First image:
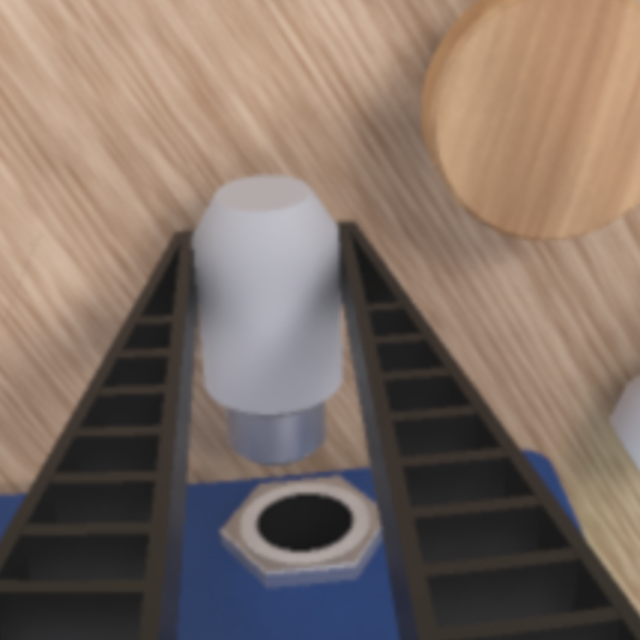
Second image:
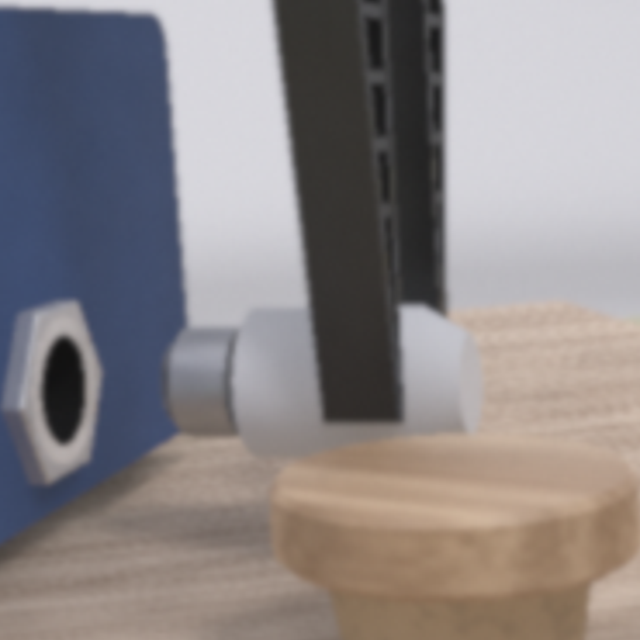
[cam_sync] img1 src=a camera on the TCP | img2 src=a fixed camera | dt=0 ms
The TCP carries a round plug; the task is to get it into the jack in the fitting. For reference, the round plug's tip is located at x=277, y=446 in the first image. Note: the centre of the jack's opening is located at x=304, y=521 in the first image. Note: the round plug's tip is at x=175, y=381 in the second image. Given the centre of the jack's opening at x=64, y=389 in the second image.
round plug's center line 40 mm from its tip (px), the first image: x=265, y=234
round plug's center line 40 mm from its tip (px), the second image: x=424, y=383
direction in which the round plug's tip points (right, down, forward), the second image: [-0.92, 0.06, 0.39]
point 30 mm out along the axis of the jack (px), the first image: x=294, y=381
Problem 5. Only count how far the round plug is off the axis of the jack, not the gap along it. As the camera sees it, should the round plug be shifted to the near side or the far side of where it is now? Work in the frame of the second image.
the near side
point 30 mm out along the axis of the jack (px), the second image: x=242, y=389
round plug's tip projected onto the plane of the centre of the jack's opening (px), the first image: x=284, y=525
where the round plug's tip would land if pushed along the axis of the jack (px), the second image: x=73, y=381
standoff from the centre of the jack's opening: 17.6 mm
